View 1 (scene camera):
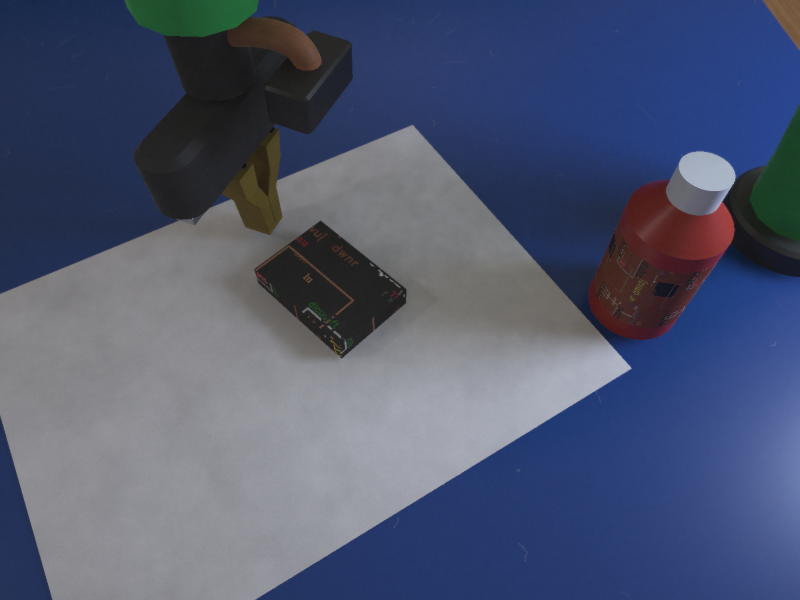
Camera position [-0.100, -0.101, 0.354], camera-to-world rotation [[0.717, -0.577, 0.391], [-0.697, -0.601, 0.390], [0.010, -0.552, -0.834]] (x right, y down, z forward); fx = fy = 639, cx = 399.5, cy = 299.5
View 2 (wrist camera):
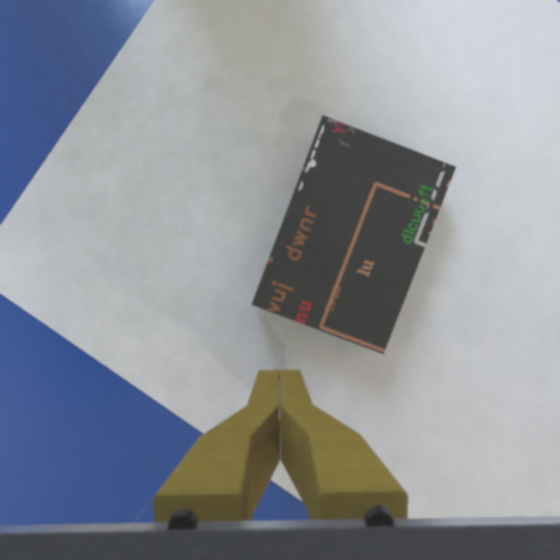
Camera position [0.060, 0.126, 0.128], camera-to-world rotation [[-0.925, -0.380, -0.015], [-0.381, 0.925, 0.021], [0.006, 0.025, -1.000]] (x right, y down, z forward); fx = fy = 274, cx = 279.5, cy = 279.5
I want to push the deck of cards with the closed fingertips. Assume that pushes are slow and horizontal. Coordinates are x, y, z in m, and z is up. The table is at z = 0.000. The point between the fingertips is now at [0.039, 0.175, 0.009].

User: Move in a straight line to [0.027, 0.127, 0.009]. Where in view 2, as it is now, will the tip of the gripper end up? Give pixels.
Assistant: [345, 303]

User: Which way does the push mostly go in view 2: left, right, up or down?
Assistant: up

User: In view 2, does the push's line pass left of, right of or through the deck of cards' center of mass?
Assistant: Right of it

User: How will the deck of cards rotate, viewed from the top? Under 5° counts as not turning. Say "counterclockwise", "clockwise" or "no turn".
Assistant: counterclockwise
